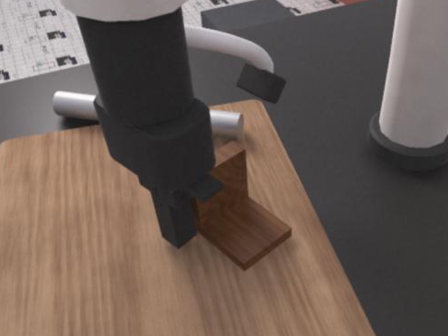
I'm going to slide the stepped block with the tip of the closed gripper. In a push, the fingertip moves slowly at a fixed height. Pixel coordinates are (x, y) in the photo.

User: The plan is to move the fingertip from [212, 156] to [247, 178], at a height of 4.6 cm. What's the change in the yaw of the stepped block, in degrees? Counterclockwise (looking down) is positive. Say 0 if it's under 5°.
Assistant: -37
